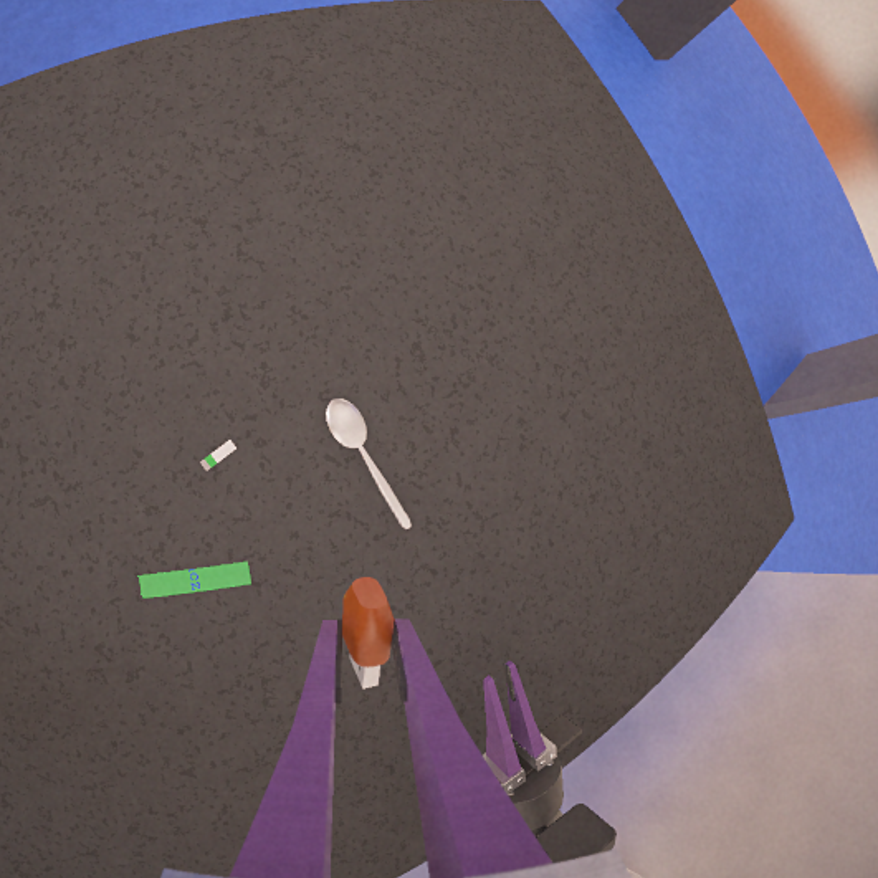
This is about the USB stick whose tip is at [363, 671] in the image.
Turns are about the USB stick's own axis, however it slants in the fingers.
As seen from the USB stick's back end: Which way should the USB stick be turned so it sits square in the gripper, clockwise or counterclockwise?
clockwise
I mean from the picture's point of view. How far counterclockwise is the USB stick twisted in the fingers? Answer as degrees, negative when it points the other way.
+17
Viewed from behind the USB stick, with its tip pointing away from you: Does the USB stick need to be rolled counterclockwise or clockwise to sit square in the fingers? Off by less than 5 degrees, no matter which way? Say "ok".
clockwise
